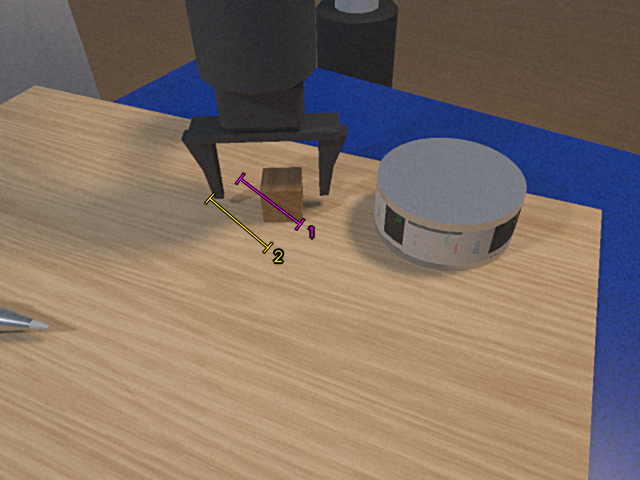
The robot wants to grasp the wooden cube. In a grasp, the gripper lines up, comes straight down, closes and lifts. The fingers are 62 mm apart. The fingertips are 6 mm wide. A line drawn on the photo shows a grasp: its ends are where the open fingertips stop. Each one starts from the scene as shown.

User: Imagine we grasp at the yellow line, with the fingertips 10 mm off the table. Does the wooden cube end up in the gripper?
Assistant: No

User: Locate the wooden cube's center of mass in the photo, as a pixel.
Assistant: (282, 194)

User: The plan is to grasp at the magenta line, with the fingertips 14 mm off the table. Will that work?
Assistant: No
